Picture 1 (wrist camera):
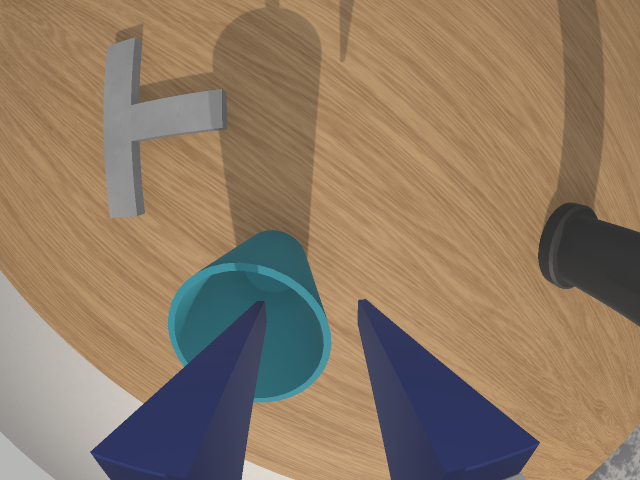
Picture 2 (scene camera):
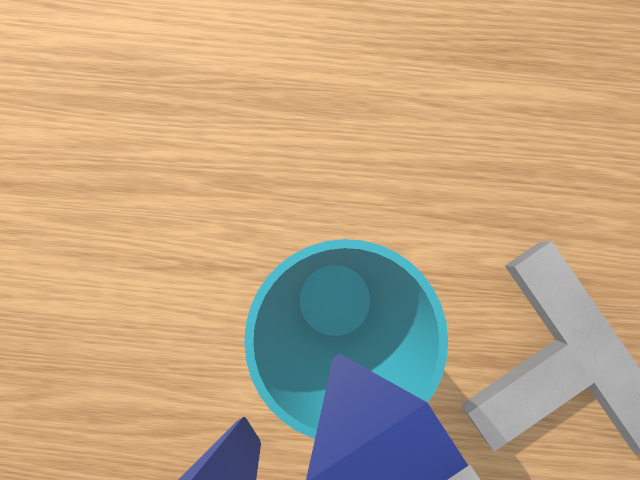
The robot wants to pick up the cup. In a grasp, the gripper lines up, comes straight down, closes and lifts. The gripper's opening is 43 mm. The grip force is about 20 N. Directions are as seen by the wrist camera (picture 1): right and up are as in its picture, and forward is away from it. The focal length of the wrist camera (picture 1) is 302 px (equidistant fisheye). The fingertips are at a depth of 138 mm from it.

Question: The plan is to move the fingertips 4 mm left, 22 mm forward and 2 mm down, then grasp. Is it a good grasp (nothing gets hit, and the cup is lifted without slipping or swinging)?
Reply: Yes

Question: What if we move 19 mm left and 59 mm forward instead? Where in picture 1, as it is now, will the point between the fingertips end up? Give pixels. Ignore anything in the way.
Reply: (284, 290)

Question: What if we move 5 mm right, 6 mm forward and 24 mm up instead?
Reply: (323, 259)

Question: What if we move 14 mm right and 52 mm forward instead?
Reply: (336, 292)

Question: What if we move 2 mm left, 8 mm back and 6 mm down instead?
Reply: (307, 329)

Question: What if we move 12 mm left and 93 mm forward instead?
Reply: (298, 283)

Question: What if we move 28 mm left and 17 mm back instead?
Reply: (244, 319)

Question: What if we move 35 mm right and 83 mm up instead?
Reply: (384, 137)

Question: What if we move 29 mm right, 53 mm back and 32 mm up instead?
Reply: (406, 244)
